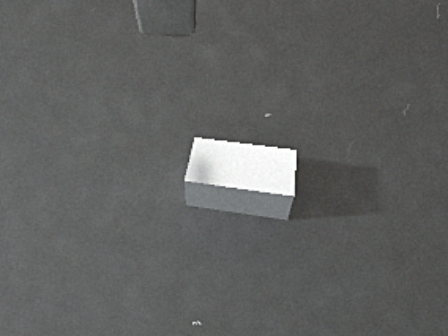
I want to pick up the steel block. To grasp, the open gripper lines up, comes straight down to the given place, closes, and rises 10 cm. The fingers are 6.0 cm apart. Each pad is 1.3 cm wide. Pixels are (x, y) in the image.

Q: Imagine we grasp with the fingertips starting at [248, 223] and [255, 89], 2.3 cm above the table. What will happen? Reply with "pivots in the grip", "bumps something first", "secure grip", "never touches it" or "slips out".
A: never touches it
